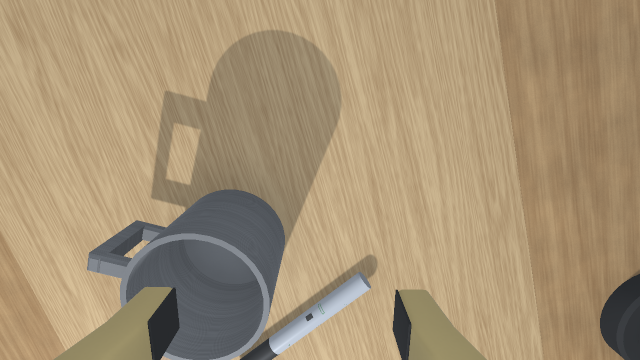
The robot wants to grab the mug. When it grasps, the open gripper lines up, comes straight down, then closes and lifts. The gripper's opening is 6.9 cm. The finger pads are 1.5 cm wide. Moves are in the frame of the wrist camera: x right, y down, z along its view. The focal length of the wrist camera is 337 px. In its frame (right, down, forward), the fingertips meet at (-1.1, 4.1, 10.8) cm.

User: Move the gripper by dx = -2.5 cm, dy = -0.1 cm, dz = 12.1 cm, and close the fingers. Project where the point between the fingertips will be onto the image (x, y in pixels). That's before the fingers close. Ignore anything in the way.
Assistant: (266, 239)

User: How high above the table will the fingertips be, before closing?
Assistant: 4.8 cm

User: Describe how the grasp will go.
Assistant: It's held firmly, and lifts cleanly.
